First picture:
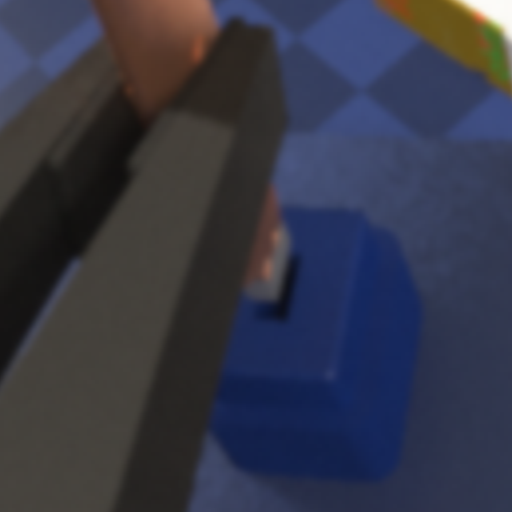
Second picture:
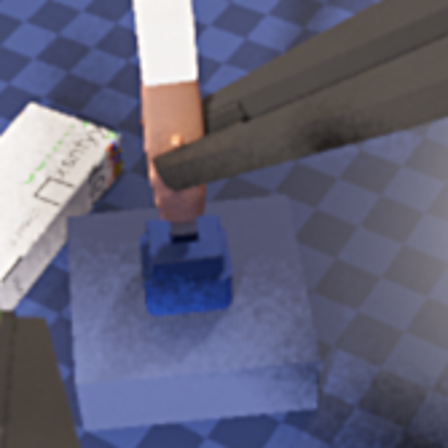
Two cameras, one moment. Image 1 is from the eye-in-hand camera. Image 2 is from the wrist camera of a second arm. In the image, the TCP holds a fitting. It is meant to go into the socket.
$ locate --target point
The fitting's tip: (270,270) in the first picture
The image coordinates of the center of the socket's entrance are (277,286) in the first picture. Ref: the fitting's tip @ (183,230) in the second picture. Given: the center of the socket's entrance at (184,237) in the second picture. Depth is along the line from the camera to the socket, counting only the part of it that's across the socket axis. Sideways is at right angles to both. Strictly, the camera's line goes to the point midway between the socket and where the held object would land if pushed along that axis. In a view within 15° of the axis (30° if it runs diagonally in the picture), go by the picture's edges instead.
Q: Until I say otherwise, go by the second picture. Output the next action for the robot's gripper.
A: It's lined up and straight, so guide it straight in.

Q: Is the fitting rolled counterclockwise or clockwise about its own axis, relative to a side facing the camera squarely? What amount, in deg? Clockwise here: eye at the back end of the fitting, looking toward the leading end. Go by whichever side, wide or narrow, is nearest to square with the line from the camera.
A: Unclear from this view: probably between 7° clockwise and 26° counterclockwise. I'd look again from closer, or from another side.
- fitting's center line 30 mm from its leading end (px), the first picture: (170,46)
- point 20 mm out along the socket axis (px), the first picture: (212,156)
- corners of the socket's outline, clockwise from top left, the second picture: (169,233), (198,230), (199,241), (170,244)
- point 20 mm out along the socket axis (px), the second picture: (181,177)
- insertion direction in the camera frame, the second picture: [0.07, 0.58, 0.81]
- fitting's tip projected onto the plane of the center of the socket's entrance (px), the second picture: (184,237)
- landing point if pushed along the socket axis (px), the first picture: (278,286)
